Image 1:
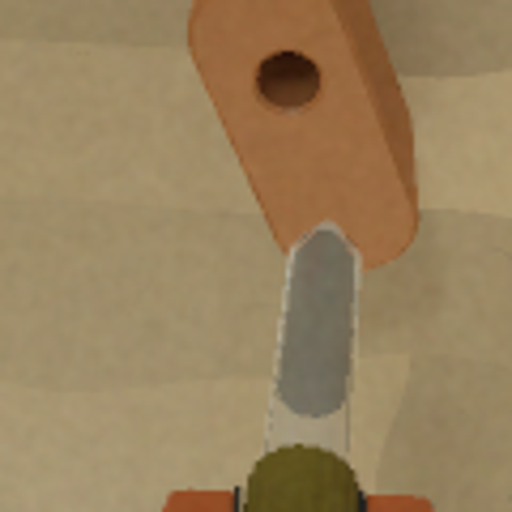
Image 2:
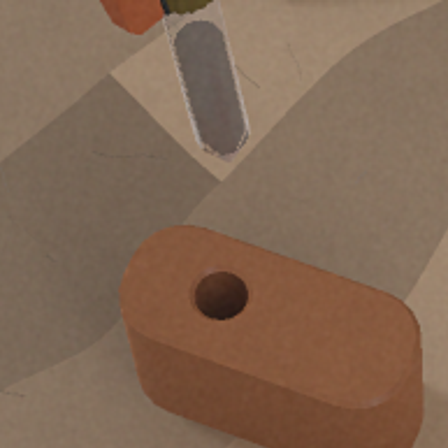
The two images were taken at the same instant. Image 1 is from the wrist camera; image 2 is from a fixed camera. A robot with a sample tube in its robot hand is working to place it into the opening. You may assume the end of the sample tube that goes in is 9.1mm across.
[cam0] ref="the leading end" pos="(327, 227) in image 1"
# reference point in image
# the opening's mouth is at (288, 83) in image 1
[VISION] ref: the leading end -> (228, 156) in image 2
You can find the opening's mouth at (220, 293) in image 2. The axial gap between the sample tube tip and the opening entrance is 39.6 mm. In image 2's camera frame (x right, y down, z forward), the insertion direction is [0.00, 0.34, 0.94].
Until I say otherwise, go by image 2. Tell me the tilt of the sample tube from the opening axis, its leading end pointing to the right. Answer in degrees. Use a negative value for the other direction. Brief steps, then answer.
Leading end at (228, 156)
30 mm back along its center line: (203, 57)
If it were straight, that would be at (213, 56)
The difference has a component of 10.0 px to the left
At about 6.45 px/mm, that's 10.0 / 6.45 = 1.6 mm
Its back end leans asin(1.6 / 30) = 3° that way, so its leading end points to the right
So: +3
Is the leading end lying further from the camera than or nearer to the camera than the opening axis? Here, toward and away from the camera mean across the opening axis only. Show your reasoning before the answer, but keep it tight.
Image 2: leading end at (228, 156), opening at (220, 293)
Image 1: leading end at (327, 227), opening at (288, 83)
Let g be the gap along the axis, d the offset away from image 2's camera, and s the offset to the right in image 2
s ≈ 5.2 mm
In image 2 it looks 21.9 mm out along the axis: 0.47 g + 0.88 d - 0.01 s = 21.9
In image 1 it looks 18.1 mm out along the axis: 0.46 g - 0.74 d + 0.5 s = 18.1
Solving: g = 39.7 mm, d = 3.7 mm
So: further
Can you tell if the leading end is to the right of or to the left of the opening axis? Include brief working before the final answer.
Leading end at (228, 156), opening at (220, 293)
Gap along the axis ≈ 39.6 mm
Pushed straight in, it lands at (246, 271)
Its miss has a component of 29.0 px to the right
Scale that way ≈ 5.61 px/mm
Offset = 29.0 / 5.61 = 5.2 mm
So: right
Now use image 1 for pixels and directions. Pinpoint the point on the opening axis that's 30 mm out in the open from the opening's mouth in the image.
(281, 186)
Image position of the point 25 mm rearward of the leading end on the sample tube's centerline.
(317, 339)
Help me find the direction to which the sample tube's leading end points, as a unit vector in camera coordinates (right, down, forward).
[0.04, -0.56, 0.83]
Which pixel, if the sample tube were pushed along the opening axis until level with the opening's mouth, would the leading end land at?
(330, 85)
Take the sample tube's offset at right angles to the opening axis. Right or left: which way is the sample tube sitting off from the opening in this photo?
right
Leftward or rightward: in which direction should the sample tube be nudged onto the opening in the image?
Leftward
